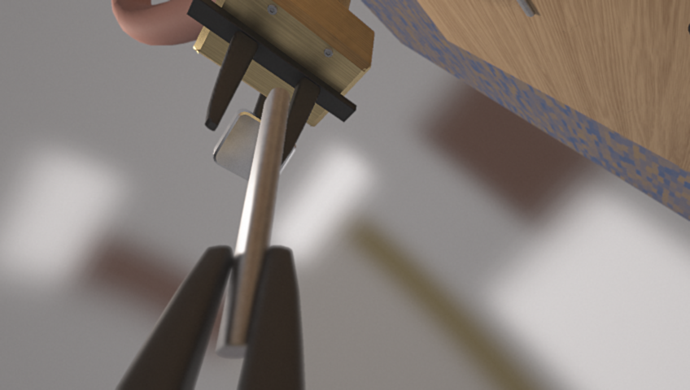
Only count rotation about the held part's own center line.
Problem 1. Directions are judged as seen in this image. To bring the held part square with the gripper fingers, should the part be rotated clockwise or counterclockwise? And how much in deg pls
counterclockwise, 32°
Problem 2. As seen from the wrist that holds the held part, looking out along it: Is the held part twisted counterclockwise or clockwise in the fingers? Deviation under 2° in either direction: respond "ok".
clockwise
